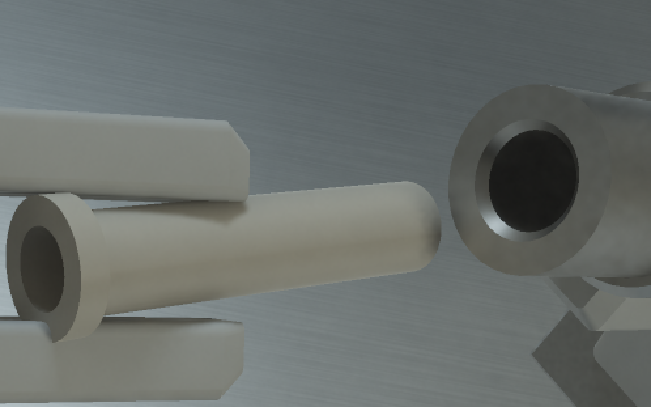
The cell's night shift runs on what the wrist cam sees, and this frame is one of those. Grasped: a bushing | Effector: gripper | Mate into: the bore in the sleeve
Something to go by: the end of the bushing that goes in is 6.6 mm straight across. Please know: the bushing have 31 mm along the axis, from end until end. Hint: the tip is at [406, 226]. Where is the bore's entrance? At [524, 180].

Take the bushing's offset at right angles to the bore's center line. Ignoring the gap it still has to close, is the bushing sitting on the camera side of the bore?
No

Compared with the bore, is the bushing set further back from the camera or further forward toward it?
Further back

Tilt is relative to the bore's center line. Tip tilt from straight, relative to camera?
2° toward the camera.

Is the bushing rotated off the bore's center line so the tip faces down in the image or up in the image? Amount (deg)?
7° up

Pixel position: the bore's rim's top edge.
[530, 129]

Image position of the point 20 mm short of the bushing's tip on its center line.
[187, 252]

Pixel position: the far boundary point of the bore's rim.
[483, 178]

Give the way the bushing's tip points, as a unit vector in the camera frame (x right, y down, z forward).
[0.84, -0.13, 0.52]

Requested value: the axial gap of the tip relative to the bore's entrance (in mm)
0.6

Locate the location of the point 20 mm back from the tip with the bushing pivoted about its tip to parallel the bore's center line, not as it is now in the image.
[194, 216]

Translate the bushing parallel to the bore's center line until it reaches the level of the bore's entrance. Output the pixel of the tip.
[411, 227]

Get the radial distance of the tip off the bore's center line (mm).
10.0
